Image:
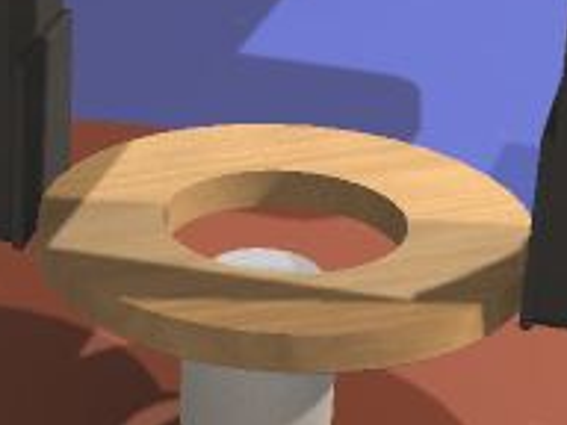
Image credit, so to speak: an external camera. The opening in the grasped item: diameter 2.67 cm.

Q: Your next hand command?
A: It's lined up and straight, so guide it straight on.
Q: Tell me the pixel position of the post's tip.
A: (263, 275)
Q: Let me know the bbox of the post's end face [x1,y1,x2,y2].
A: [204, 248, 323, 303]
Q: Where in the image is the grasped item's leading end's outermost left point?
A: (39, 242)
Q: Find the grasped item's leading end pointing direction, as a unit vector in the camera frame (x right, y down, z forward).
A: [-0.01, 0.89, 0.45]
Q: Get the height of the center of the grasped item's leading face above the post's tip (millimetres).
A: 2.4 mm
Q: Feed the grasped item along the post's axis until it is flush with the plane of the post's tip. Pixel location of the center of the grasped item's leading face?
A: (281, 276)
